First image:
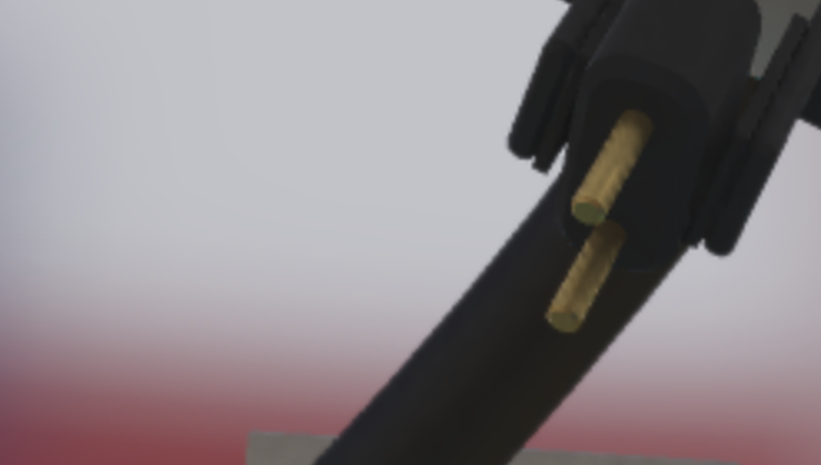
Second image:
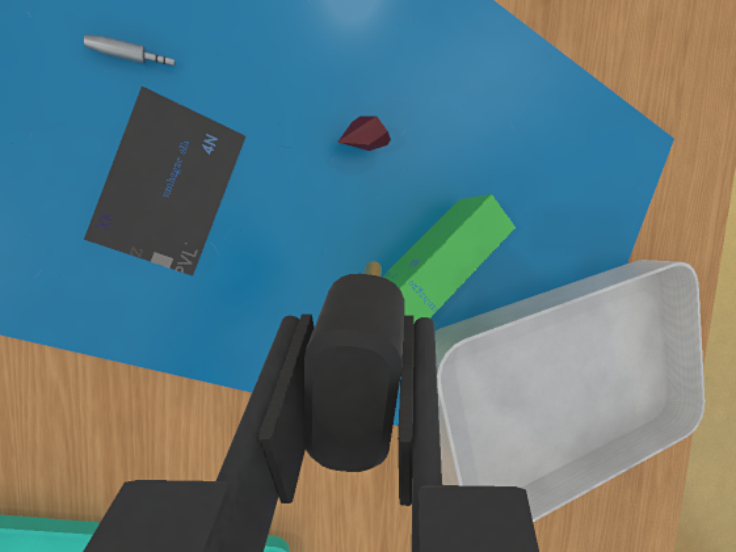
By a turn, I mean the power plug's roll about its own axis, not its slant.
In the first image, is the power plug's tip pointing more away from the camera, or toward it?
Toward

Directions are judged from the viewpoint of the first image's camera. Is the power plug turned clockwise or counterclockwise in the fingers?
Counterclockwise

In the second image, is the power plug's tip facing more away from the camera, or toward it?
Away
